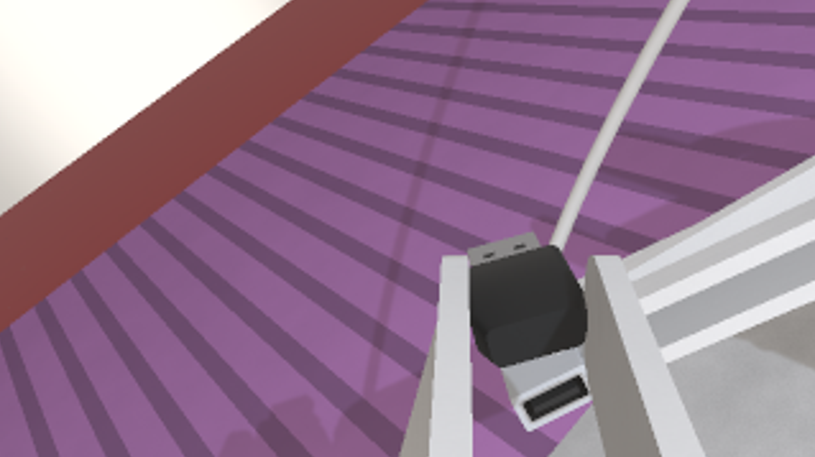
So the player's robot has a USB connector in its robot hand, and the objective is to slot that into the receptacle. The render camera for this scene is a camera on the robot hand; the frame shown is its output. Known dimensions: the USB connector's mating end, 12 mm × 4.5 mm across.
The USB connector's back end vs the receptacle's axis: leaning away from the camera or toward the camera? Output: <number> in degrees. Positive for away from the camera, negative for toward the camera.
0
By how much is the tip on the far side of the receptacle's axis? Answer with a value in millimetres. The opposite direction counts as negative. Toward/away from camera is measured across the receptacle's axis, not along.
-31.8
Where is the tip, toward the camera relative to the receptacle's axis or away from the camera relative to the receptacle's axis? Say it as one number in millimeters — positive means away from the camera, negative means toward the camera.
-31.8
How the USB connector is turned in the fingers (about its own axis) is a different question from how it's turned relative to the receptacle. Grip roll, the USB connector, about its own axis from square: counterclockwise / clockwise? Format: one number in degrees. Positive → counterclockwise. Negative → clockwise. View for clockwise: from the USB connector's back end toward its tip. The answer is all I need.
14
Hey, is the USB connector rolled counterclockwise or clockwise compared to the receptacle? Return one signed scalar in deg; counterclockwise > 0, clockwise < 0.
-12
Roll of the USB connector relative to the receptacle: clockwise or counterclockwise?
Clockwise
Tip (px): [502, 251]
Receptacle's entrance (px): [555, 398]
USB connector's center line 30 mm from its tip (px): [530, 322]
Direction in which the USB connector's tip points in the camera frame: [-0.17, -0.45, 0.87]
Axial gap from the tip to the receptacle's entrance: 0.2 mm
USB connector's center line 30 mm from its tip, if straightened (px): [531, 323]
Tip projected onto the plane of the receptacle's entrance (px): [502, 251]
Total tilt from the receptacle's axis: 0°
